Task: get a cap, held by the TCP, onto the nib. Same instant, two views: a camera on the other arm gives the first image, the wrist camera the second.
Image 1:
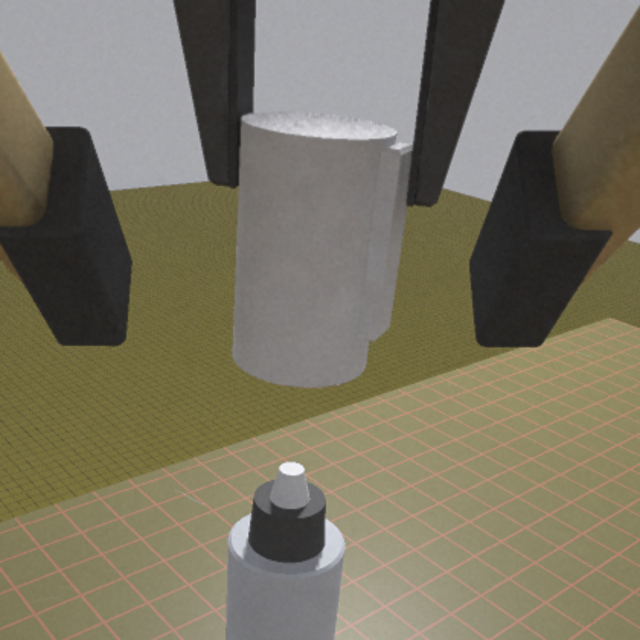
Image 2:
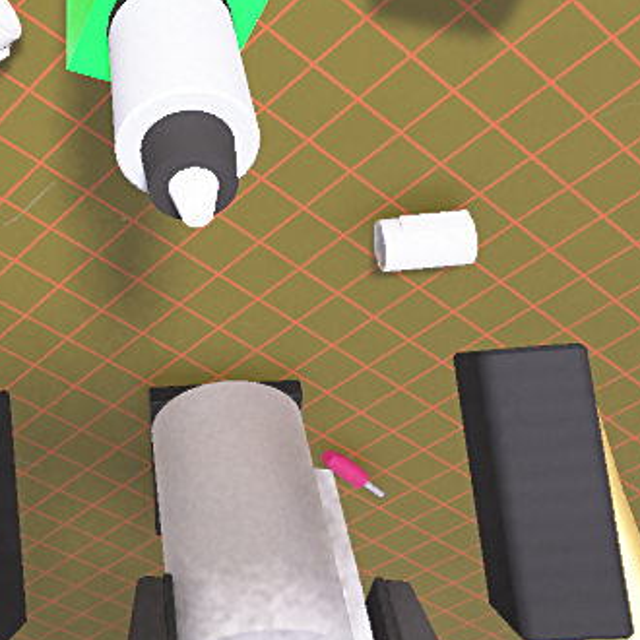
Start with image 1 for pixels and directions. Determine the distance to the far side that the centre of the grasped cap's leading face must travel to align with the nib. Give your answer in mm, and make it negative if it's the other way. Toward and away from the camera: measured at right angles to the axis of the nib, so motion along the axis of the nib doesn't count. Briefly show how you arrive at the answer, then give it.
Image 1: leading end at (299, 359), nib at (291, 468)
Image 2: leading end at (226, 426), nib at (197, 215)
Let g be the gap along the axis, d the offset away from image 1's camera, and s the offset to the right in image 1
s ≈ -0.1 mm
In image 1 it looks 16.1 mm out along the axis: 0.85 g + 0.52 d = 16.1
In image 2 it looks 27.9 mm out along the axis: 0.67 g - 0.74 d + 0.02 s = 27.9
Solving: g = 27.0 mm, d = -13.2 mm
Answer: 13.2
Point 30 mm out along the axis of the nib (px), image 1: (303, 308)
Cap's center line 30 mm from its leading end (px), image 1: (317, 141)
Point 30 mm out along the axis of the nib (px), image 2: (222, 380)
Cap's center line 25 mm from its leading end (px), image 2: (256, 609)
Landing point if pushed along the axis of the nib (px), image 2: (204, 280)
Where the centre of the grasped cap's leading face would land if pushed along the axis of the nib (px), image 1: (288, 510)
